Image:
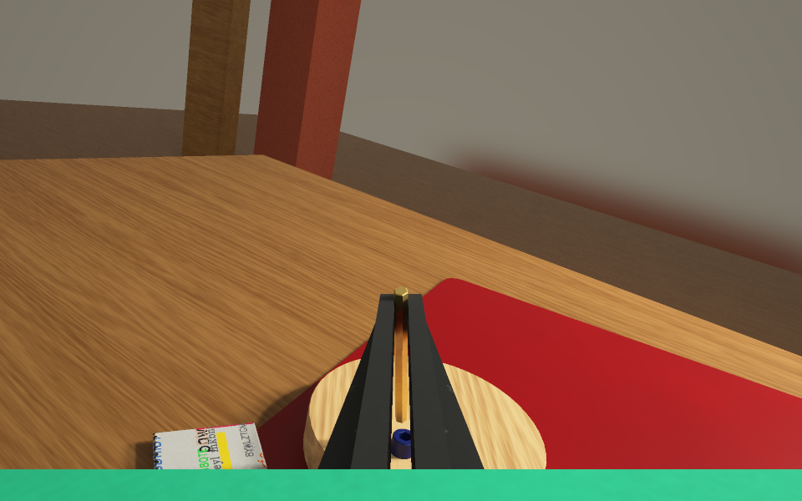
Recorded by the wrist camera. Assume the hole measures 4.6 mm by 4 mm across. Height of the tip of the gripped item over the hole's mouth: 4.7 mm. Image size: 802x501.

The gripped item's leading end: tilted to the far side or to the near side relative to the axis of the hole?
far side
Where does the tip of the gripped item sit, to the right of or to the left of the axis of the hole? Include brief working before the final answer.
Leading end at (400, 418), hole at (405, 436)
Gap along the axis ≈ 4.7 mm
Pushed straight in, it lands at (398, 430)
Its miss has a component of 8.3 px left
Scale that way ≈ 3.04 px/mm
Offset = 8.3 / 3.04 = 2.7 mm
=> left
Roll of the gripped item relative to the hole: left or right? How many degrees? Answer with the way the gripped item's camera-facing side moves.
Hard to tell from this view: probably between 11° left and 20° right. A closer look or another angle would help.
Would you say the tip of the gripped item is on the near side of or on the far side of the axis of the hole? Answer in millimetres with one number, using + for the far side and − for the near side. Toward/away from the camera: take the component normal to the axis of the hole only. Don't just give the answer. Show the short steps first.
Leading end at (400, 418), hole at (405, 436)
Gap along the axis ≈ 4.7 mm
Pushed straight in, it lands at (398, 430)
Its miss has a component of 3.6 px to the far side
Scale that way ≈ 1.91 px/mm
Offset = 3.6 / 1.91 = 1.9 mm
=> 1.9
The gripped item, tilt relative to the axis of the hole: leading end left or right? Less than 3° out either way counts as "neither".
right
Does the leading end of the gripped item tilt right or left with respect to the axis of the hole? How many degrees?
8° right
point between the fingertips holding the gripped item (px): (401, 310)
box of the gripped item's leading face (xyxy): [395, 413, 406, 423]
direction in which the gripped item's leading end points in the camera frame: [0.00, 0.79, 0.61]
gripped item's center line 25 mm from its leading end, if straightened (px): (416, 352)
